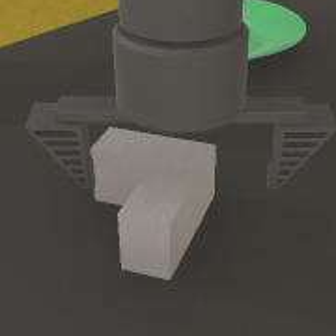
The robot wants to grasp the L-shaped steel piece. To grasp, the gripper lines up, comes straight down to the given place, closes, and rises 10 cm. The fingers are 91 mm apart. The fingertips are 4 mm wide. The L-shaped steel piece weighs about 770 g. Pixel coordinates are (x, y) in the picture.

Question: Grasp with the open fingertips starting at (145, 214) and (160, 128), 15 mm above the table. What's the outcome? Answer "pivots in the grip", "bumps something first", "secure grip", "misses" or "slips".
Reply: bumps something first
